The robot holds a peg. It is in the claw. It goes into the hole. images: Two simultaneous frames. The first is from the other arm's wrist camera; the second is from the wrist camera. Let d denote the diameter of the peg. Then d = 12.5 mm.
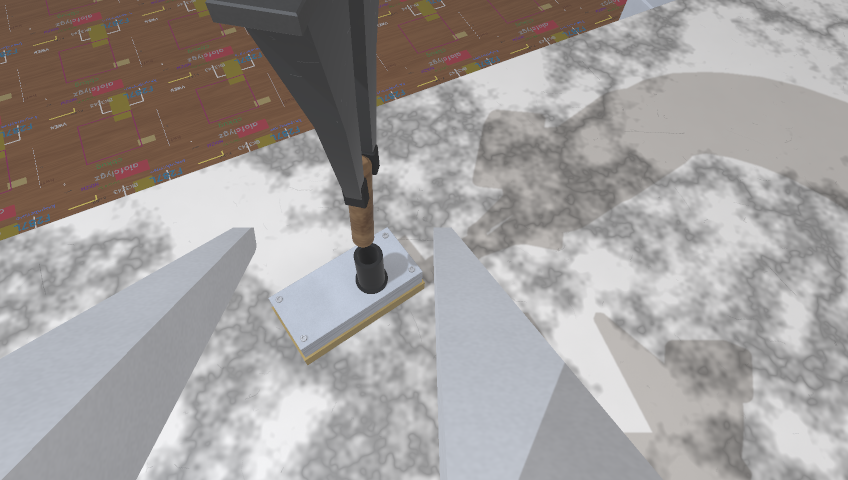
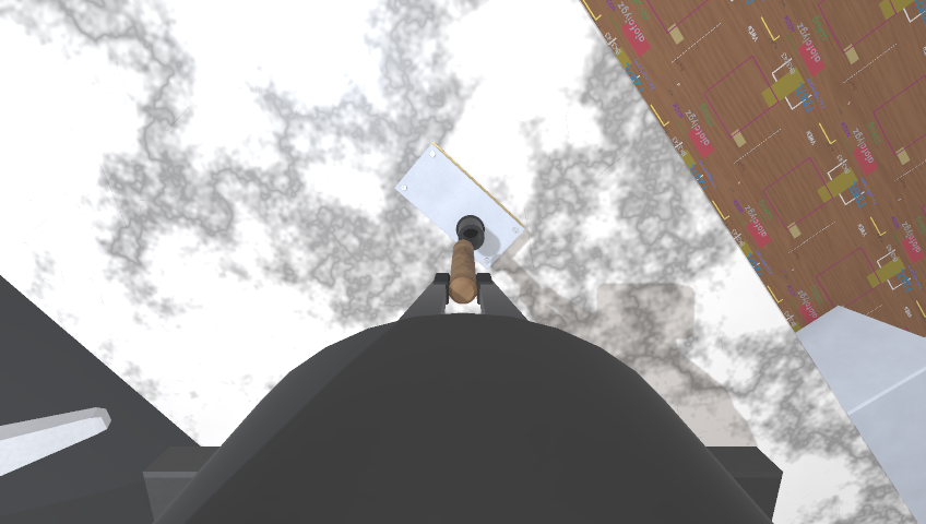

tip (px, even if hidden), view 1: (363, 238)
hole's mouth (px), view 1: (368, 255)
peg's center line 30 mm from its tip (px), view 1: (361, 211)
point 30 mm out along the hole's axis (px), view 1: (364, 231)
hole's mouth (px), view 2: (471, 238)
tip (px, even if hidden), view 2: (463, 249)
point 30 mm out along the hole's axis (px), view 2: (472, 247)
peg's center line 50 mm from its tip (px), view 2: (463, 275)
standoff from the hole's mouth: 31.5 mm
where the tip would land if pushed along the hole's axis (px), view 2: (463, 239)
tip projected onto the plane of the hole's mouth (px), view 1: (367, 263)
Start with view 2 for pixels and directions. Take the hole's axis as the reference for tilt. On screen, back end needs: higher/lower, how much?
Higher, 3°
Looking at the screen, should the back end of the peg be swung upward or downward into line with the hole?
upward
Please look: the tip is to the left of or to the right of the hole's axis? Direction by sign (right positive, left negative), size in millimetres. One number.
-5.6
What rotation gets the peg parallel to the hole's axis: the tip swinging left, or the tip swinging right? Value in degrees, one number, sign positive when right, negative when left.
0
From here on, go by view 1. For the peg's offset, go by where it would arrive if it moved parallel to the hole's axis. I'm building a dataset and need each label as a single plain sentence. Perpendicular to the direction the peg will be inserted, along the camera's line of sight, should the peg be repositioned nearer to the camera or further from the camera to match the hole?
It should be repositioned further from the camera.
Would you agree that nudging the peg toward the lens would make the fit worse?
Yes
